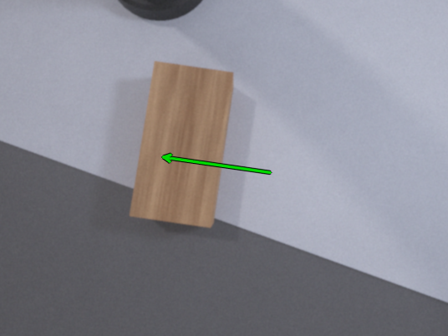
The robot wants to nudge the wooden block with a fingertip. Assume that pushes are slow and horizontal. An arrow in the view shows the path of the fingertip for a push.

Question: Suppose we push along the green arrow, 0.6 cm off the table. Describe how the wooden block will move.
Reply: It slides, and turns clockwise by about 40° (seen from above).

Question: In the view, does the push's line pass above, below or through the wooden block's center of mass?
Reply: Below it

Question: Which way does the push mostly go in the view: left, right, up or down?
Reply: left

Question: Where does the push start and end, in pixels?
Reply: From (270, 172) to (163, 157)
